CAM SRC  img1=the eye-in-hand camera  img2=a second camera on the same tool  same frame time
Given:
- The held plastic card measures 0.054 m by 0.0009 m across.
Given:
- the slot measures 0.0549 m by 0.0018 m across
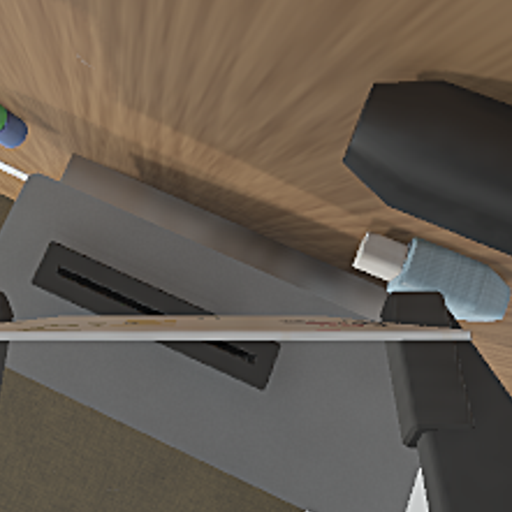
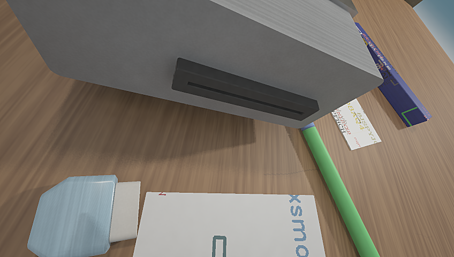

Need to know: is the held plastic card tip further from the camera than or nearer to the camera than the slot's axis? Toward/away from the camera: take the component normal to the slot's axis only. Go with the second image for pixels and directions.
Nearer
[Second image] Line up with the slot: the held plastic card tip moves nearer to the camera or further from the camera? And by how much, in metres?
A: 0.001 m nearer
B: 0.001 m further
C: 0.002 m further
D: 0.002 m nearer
C
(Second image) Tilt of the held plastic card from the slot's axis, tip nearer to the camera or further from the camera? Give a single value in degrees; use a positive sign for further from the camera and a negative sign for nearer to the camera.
1
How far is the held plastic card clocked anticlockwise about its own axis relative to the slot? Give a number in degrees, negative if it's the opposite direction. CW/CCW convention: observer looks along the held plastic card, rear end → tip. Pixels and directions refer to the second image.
23
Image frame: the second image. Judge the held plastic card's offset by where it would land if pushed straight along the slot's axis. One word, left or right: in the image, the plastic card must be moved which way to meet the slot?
right
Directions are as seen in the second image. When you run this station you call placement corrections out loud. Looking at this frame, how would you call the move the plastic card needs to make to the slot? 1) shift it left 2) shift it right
2
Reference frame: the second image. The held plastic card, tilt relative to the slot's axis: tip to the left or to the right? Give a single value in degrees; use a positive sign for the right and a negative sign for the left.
1
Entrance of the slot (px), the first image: [154, 313]
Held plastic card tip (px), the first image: [192, 318]
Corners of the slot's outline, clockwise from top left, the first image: [61, 267], [253, 355], [250, 362], [58, 273]
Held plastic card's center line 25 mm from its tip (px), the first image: [194, 321]
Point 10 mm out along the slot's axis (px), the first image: [152, 314]
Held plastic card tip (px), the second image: [229, 193]
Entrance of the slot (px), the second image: [252, 100]
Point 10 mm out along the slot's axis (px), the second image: [254, 121]
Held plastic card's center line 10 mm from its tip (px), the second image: [229, 229]
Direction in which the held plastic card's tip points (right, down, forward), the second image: [0.02, -0.89, 0.45]
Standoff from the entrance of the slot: 0.037 m
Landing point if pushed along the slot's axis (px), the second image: [228, 99]
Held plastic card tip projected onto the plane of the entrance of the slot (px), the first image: [193, 317]
